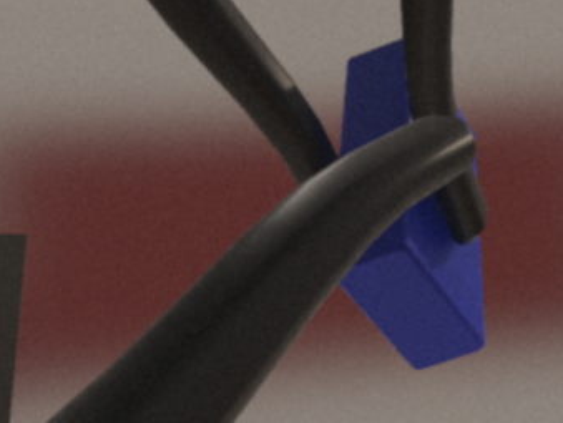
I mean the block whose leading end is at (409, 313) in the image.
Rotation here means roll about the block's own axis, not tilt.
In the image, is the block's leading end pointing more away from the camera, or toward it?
toward
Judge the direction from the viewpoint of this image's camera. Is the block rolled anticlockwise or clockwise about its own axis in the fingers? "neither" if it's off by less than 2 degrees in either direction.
anticlockwise
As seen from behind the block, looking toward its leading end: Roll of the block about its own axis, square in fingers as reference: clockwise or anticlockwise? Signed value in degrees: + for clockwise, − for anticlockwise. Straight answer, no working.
6.0
